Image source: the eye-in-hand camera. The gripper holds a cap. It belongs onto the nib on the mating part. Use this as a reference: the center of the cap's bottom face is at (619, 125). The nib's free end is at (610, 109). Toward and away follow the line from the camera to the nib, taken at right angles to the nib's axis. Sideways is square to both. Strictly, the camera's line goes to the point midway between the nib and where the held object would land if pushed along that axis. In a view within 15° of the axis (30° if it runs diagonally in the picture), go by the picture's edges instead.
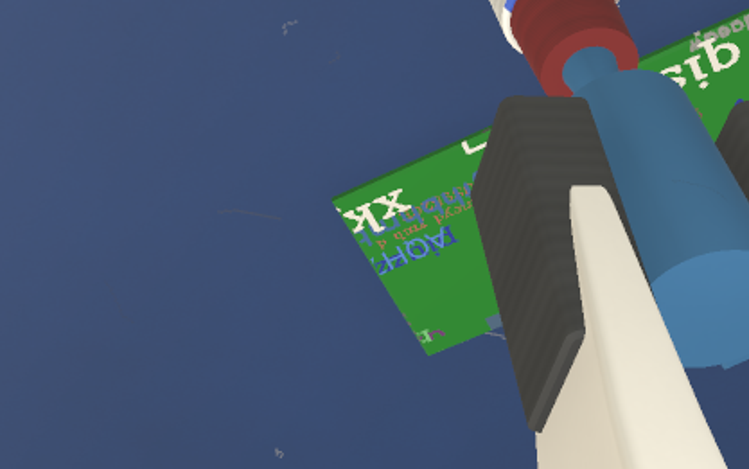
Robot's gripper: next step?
It's lined up and straight, so guide it straight on.
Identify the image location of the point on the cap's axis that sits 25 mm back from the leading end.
(696, 277)
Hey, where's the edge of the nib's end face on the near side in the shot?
(604, 97)
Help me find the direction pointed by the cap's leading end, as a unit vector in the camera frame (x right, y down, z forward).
[0.01, -0.63, 0.78]
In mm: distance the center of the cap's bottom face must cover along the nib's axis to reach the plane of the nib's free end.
3.0 mm
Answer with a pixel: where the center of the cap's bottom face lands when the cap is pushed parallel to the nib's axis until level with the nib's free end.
(611, 109)
